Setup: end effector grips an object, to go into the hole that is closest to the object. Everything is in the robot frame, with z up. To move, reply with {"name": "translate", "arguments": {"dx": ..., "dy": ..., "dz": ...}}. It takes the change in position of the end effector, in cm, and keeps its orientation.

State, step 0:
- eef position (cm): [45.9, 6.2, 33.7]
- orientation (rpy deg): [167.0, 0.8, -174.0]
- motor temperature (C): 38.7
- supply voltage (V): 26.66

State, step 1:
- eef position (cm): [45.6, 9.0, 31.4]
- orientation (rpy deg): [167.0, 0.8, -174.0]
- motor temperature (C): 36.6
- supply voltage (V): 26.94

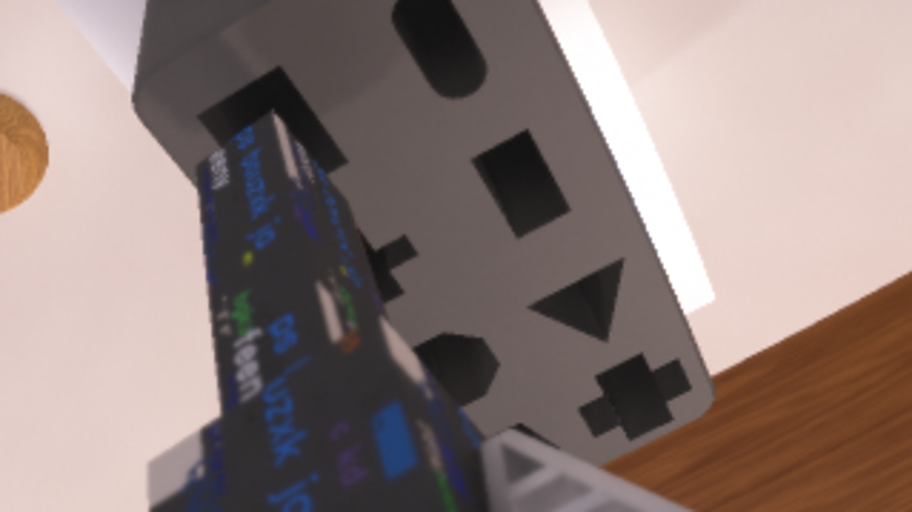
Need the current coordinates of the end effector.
[45.6, 9.0, 31.4]
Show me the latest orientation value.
[167.0, 0.8, -174.0]
